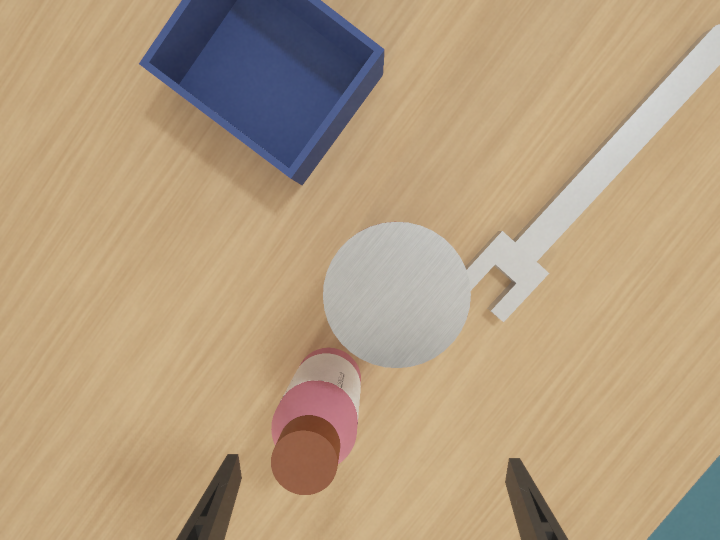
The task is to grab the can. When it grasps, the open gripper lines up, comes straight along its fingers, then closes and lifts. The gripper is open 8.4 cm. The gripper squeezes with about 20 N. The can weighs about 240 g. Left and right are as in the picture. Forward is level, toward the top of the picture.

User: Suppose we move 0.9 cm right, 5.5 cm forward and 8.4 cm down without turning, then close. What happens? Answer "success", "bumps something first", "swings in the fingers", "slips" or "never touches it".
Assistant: success

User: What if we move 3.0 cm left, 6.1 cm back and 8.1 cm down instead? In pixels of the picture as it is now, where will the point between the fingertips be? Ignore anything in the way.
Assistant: (310, 505)

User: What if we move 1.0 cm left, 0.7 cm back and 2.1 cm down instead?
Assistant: (345, 456)

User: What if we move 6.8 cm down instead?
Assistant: (372, 394)

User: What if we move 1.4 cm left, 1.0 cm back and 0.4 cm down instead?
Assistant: (329, 490)

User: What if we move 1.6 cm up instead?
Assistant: (372, 496)

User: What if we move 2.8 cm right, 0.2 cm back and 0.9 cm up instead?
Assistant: (466, 490)
